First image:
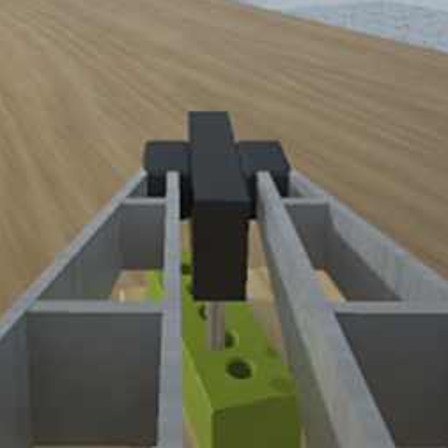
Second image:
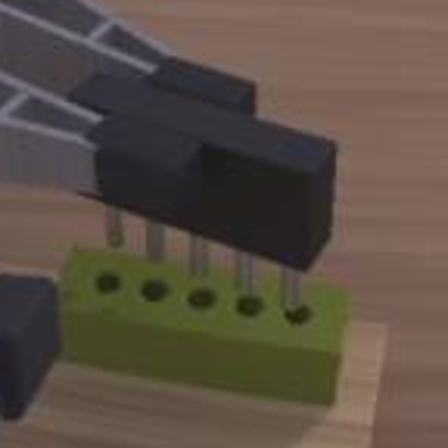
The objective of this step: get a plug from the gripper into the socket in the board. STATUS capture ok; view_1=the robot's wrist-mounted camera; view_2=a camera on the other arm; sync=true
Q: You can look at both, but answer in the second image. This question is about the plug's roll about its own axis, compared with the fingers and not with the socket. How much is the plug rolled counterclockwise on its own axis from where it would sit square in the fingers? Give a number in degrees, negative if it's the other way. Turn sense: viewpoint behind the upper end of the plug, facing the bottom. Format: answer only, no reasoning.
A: 0.0

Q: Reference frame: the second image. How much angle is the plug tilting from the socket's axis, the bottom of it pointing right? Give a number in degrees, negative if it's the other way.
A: 1.3

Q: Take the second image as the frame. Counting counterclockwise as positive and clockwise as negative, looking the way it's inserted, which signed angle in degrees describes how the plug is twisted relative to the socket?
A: -15.7°

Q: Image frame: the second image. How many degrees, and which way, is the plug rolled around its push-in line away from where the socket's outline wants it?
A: 15.7° clockwise.

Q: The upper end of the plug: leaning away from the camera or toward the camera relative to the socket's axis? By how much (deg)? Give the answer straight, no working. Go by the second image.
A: 0.2° away
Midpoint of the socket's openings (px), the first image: (210, 311)
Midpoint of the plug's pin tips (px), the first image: (210, 288)
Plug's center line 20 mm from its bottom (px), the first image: (212, 197)
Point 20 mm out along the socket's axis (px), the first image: (211, 221)
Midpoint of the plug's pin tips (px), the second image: (200, 272)
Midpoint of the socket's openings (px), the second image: (200, 297)
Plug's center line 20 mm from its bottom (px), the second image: (197, 175)
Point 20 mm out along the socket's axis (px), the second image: (201, 203)
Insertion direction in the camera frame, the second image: [-0.09, 0.85, 0.53]
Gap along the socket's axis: 5.4 mm
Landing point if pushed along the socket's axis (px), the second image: (199, 297)
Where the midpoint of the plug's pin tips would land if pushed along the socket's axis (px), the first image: (210, 312)

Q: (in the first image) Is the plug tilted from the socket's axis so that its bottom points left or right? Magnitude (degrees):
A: 0.6° left
